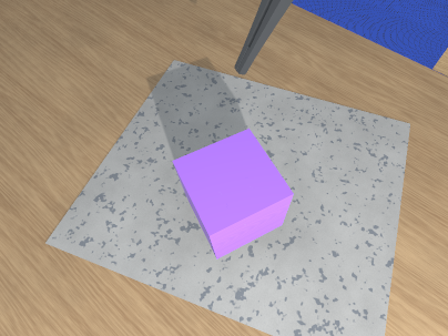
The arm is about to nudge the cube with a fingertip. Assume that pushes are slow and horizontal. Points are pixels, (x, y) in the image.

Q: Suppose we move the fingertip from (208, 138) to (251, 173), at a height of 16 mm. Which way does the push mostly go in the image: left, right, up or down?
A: right

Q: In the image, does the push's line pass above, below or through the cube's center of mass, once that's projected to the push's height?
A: Above it

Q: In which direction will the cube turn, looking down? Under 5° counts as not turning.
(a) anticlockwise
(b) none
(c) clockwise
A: c
